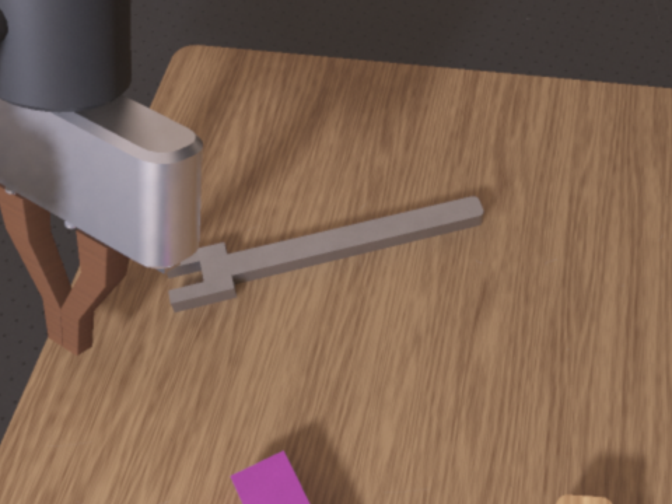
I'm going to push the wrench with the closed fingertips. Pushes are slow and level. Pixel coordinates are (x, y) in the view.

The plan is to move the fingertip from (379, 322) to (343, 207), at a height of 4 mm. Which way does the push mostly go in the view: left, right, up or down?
up

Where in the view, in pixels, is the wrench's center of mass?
(313, 249)

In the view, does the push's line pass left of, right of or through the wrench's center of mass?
Right of it

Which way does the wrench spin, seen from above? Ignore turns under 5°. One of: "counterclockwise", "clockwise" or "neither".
counterclockwise
